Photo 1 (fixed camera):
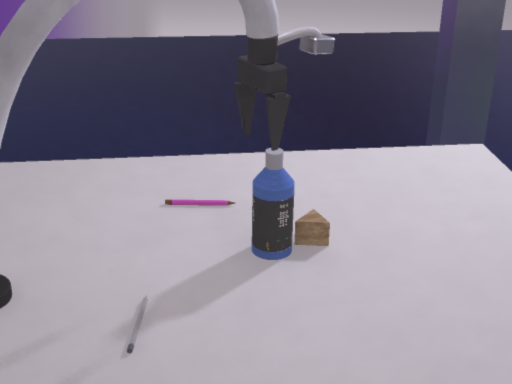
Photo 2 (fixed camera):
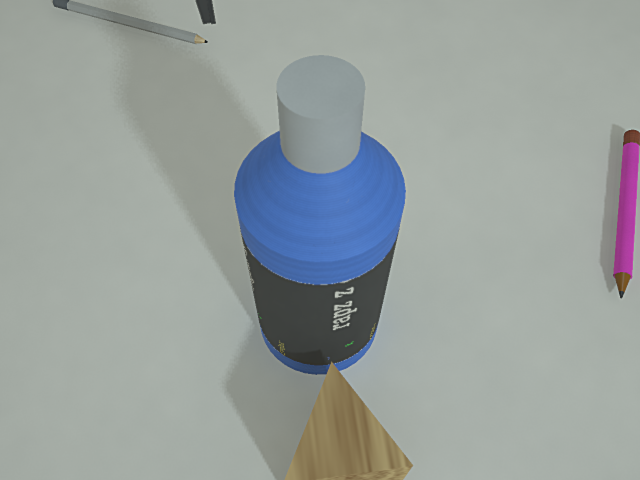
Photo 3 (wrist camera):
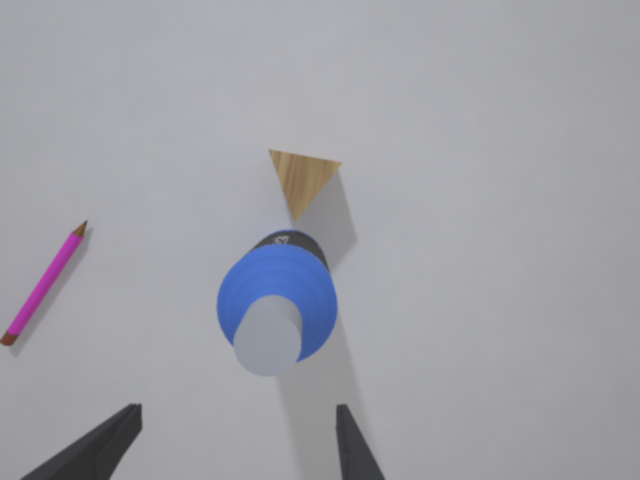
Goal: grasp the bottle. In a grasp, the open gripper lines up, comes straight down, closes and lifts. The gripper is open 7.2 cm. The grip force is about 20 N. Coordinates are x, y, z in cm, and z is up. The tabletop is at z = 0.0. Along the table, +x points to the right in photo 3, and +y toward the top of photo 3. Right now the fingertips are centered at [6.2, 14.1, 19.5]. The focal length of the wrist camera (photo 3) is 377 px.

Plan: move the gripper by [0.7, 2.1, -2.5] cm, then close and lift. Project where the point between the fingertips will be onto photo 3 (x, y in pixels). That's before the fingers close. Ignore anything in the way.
[264, 338]

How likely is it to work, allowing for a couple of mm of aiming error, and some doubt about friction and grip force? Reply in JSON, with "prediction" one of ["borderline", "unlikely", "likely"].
{"prediction": "likely"}

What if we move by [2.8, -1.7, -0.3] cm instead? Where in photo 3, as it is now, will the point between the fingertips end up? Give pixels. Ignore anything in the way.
[314, 453]

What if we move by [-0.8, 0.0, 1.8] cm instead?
[204, 448]

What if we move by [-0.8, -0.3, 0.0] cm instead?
[217, 424]

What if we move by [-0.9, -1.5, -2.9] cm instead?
[231, 412]
